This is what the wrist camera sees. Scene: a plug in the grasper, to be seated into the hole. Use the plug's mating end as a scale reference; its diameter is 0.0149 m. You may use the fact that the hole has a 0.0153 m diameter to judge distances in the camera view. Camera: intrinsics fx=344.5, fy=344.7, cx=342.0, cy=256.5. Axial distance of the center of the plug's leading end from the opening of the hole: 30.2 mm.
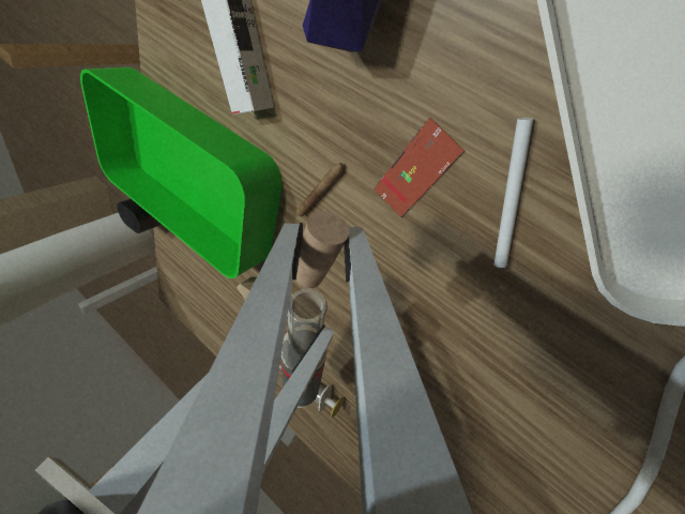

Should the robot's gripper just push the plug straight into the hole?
Not yet. Tilt the plug's rear end 11° to the left, pivoting on its leading end. Move the plug 1 mm to the right and 2 mm further from the camera. Then guide it straight in.
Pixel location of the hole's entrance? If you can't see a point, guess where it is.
(307, 305)
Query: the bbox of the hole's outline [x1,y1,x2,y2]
[292, 292, 322, 319]
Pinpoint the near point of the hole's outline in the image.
(306, 319)
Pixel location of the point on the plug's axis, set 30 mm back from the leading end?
(326, 230)
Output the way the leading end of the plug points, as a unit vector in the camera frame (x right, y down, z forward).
[-0.30, 0.58, 0.76]
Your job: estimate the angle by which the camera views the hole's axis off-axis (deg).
29°
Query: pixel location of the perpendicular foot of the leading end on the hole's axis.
(310, 270)
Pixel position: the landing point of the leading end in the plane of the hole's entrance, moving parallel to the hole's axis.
(305, 309)
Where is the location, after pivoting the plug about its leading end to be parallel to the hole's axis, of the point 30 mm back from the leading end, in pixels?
(311, 228)
